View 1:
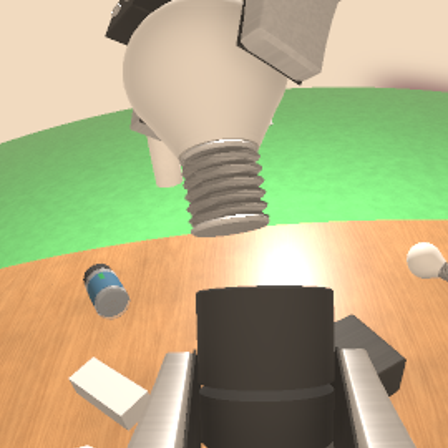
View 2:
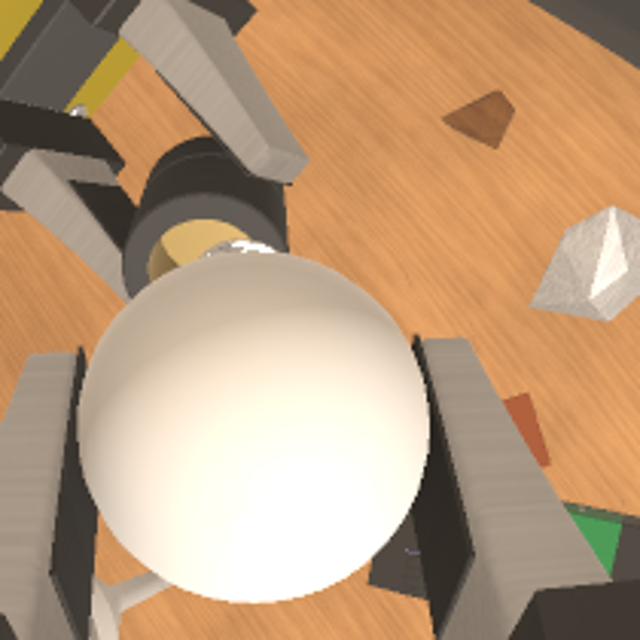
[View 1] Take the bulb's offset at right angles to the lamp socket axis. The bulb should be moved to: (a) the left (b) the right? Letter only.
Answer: b
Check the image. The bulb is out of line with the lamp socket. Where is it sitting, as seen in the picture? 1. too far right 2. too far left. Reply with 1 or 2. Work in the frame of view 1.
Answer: 2
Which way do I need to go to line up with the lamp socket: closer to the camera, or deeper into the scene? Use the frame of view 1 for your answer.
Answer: Closer to the camera.
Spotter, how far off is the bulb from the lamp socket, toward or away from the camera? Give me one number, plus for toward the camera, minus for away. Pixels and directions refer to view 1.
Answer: -2 mm
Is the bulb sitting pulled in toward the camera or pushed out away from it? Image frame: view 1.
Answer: Pushed out away from the camera, 2 mm.
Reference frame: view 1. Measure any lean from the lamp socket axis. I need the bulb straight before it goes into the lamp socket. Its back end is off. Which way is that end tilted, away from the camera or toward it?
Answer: Toward the camera.
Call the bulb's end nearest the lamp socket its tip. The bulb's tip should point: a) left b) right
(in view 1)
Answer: a
